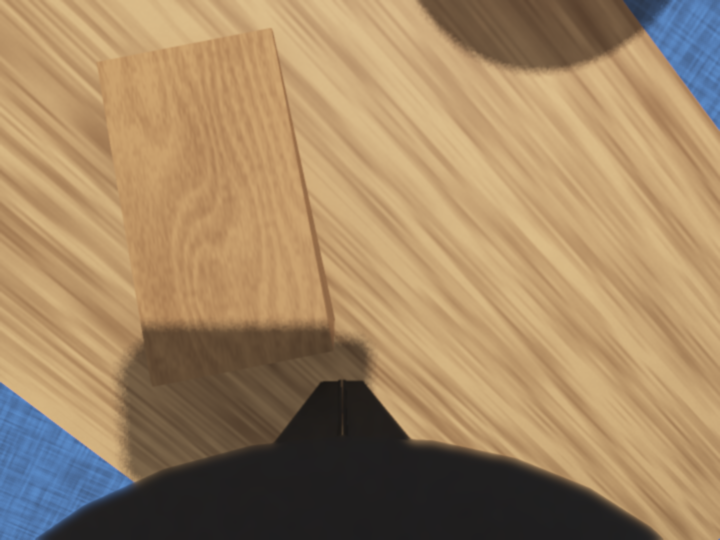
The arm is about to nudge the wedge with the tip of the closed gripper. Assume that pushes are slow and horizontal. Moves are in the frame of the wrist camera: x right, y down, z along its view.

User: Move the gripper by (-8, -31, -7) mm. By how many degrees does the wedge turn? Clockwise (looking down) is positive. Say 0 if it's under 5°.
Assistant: -9
